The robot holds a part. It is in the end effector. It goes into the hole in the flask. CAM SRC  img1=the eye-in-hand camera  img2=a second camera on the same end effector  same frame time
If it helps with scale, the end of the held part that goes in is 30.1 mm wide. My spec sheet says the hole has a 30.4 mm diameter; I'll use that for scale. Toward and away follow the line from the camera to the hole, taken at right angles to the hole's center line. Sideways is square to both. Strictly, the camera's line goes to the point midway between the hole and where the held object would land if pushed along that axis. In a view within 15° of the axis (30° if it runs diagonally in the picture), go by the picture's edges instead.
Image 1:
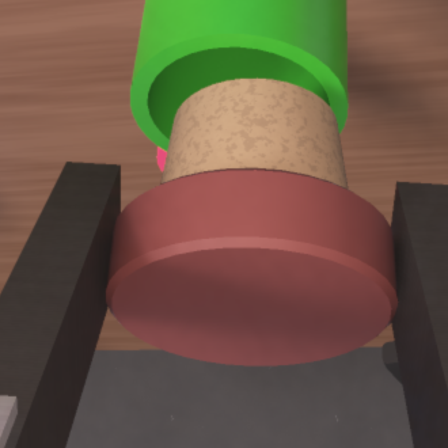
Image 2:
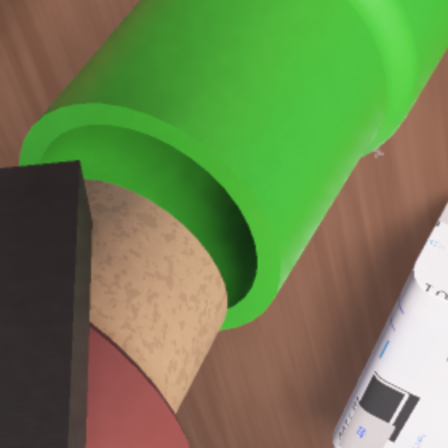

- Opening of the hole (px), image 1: [238, 109]
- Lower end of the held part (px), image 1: [255, 129]
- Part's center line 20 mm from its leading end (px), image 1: [252, 236]
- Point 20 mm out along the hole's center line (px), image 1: [230, 210]
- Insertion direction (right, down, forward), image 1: [0.07, -0.80, 0.60]
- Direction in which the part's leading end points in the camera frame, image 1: [0.04, -0.83, 0.56]
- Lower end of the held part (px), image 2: [131, 263]
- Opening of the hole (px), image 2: [144, 225]
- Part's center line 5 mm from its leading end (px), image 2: [109, 291]
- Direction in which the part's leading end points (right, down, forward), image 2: [0.54, -0.72, 0.44]
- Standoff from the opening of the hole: 3.8 mm
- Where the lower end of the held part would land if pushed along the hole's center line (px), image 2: [146, 243]
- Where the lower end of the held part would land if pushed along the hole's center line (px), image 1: [256, 111]

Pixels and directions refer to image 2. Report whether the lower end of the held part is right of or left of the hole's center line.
Right

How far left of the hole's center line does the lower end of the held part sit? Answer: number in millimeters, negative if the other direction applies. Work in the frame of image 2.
-1.4

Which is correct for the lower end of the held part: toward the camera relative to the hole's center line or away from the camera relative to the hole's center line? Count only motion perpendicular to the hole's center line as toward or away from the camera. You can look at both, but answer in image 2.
Away

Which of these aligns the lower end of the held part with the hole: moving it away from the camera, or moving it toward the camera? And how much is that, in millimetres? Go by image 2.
2.7 mm toward

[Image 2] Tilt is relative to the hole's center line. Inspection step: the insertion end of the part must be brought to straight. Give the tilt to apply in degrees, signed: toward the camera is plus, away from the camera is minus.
-2.8°

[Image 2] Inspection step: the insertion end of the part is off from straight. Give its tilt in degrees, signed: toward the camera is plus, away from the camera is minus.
2.8°

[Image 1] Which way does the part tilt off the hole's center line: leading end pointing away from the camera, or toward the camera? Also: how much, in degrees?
2.6 degrees toward
